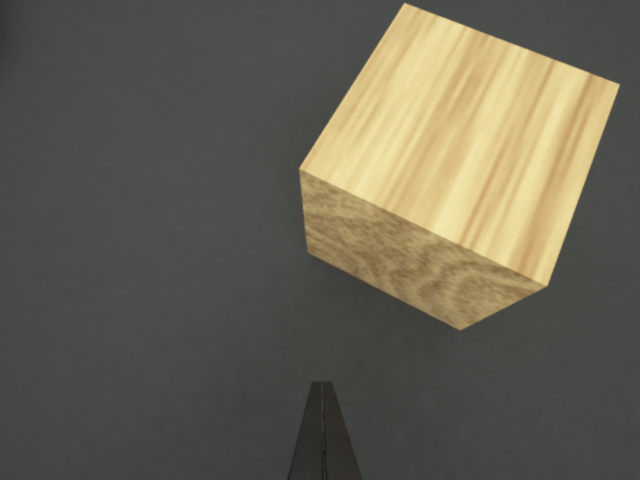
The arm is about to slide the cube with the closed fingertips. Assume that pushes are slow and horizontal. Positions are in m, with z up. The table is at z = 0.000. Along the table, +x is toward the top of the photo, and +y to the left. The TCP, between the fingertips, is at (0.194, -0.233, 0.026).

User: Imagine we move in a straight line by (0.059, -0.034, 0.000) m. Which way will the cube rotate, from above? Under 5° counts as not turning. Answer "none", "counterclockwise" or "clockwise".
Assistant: none

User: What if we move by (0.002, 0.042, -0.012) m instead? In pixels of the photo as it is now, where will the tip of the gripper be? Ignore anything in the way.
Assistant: (169, 387)
